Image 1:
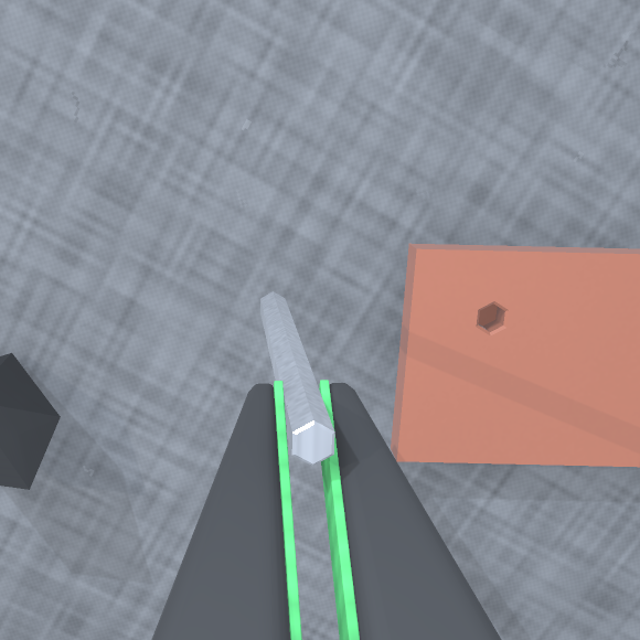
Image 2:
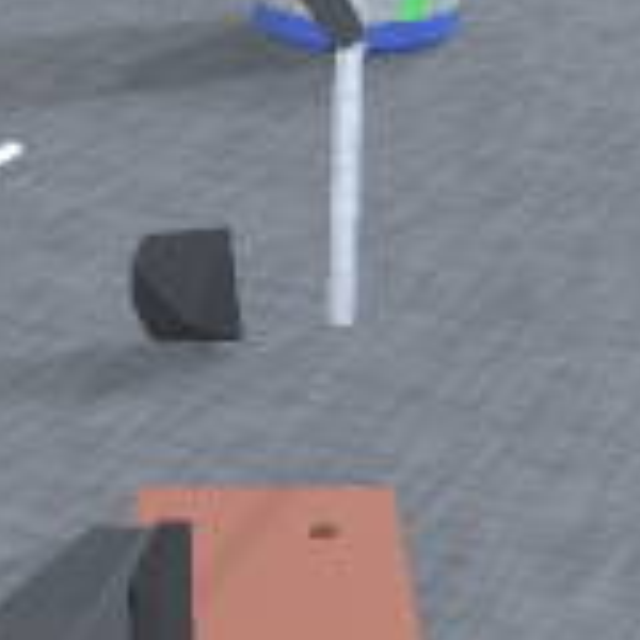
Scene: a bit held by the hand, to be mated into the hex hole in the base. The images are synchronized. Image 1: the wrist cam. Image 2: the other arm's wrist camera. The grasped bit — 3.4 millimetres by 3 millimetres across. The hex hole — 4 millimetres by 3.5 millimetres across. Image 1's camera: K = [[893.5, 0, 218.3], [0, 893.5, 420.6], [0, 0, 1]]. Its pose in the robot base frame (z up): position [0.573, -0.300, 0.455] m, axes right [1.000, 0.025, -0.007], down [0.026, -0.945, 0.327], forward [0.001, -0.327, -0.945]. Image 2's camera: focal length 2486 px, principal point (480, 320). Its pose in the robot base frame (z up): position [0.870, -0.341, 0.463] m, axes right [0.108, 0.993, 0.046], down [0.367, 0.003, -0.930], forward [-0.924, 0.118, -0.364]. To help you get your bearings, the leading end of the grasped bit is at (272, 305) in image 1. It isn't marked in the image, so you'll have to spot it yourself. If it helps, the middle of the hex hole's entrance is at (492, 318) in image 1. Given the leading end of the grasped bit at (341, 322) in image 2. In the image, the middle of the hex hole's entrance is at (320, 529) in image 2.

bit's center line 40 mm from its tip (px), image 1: (302, 408)
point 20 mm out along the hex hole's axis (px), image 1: (541, 356)
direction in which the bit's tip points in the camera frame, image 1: [0.00, -0.33, 0.95]
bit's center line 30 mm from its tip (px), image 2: (348, 93)
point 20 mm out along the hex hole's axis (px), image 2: (324, 370)
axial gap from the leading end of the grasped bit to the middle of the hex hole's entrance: 14 mm
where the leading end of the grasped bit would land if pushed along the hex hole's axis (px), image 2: (339, 421)
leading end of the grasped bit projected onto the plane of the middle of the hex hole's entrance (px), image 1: (267, 284)
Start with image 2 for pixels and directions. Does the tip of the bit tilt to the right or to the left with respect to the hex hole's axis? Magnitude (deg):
0°
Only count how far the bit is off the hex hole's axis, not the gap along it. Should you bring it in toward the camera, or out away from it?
In toward the camera
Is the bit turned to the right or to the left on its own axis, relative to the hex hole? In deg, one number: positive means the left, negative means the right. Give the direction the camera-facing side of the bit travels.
-2
